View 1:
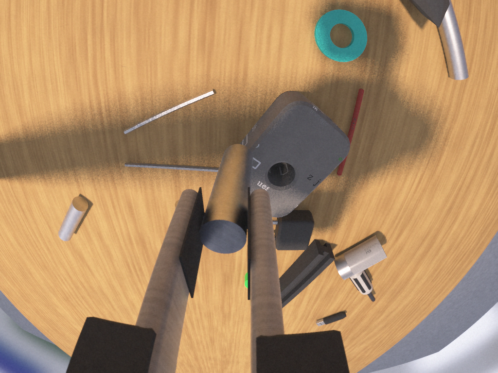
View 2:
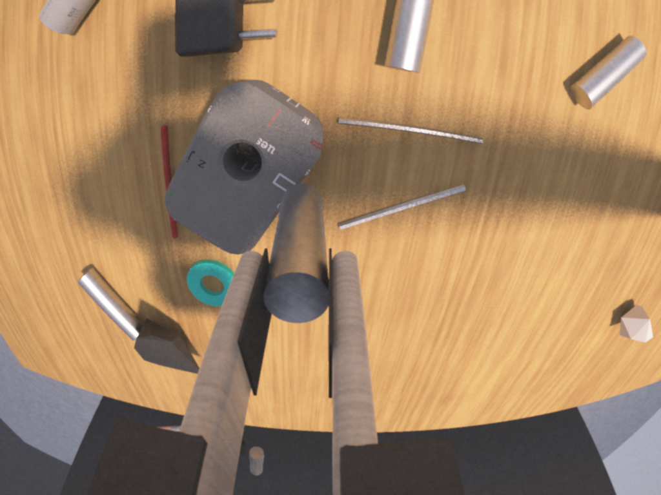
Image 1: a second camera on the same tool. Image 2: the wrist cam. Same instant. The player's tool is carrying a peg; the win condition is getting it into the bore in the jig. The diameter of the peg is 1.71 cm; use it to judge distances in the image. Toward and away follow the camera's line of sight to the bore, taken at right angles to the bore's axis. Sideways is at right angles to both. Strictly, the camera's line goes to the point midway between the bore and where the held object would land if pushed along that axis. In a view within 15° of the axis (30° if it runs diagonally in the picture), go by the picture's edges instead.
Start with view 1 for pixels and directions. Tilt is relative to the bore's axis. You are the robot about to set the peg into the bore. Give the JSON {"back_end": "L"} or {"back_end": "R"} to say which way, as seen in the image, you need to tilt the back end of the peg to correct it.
{"back_end": "R"}
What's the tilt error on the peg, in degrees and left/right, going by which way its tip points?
3° right
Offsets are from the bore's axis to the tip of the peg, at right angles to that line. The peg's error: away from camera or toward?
Toward the camera.
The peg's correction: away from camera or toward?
Away from the camera.
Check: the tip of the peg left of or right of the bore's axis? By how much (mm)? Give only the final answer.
24.9 mm left
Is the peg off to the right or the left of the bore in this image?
The left
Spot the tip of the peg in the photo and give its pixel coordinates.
(238, 157)
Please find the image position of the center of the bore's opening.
(281, 176)
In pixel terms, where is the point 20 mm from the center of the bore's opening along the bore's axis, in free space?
(285, 194)
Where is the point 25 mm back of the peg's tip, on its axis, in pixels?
(233, 180)
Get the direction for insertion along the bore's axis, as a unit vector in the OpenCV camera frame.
[0.00, -0.54, 0.84]
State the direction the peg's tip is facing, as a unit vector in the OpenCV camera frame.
[0.05, -0.54, 0.84]
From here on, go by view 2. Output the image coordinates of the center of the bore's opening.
(241, 163)
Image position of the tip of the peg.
(302, 202)
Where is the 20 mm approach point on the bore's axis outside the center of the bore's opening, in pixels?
(228, 178)
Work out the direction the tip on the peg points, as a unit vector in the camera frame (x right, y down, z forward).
[-0.05, -0.51, 0.86]
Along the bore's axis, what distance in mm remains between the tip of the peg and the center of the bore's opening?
6.8 mm
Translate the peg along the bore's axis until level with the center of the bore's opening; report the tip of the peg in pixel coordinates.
(303, 196)
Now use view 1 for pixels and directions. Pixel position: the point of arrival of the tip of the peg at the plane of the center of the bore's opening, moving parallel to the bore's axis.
(238, 152)
